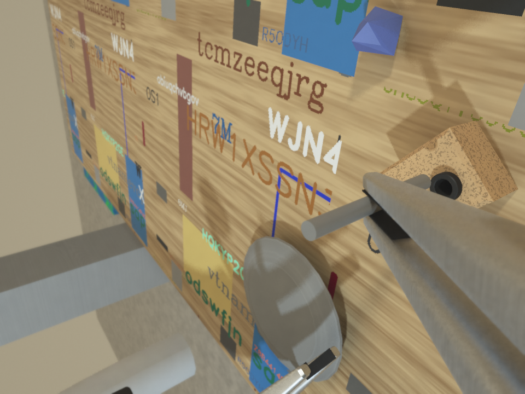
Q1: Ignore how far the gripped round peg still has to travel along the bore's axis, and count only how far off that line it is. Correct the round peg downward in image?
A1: Yes
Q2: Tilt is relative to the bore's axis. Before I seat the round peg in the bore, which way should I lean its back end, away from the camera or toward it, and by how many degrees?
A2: Away from the camera, by 1.9 degrees.
